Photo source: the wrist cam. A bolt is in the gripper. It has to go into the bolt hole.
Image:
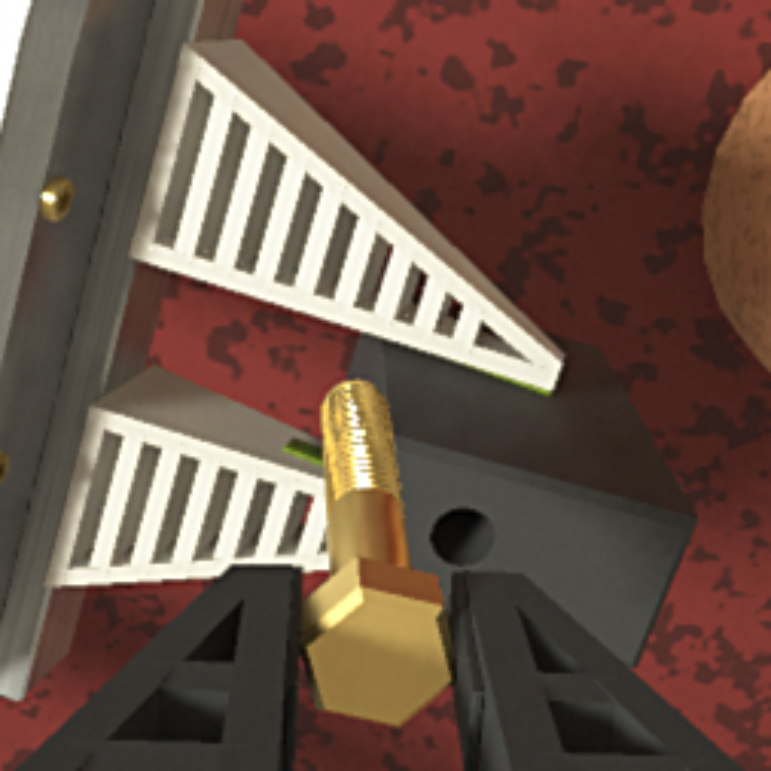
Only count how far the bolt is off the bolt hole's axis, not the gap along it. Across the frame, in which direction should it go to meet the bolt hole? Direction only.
right

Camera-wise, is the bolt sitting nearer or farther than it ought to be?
nearer

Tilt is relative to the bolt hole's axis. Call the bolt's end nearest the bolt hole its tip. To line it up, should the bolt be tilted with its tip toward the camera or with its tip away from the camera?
Tilt it 3° with its tip away from the camera.

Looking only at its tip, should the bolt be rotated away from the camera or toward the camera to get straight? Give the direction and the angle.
Away from the camera, 3°

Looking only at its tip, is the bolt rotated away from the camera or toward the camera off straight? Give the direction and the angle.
Toward the camera, 3°
